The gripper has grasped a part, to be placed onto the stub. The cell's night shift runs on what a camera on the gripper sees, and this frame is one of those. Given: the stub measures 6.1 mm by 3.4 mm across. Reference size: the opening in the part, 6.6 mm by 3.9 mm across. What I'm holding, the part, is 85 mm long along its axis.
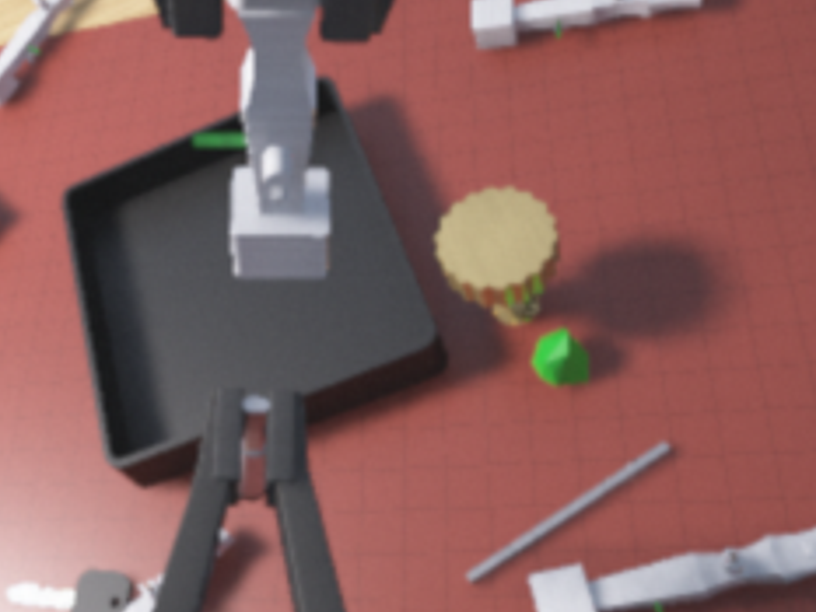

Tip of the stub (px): (256,404)
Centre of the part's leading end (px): (281,246)
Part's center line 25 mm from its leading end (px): (280,168)
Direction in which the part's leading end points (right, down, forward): [0.04, 0.53, 0.85]
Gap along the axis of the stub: 64.3 mm
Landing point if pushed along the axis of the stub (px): (267,386)
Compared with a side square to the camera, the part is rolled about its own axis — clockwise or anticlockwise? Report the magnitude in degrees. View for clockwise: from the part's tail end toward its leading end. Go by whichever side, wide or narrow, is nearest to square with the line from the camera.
1.3° clockwise
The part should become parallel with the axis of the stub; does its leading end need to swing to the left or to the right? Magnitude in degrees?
3.3° left
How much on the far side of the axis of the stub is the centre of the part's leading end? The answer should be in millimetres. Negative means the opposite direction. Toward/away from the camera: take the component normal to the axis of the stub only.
4.8
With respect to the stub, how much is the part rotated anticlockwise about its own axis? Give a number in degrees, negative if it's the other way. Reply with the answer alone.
0.4
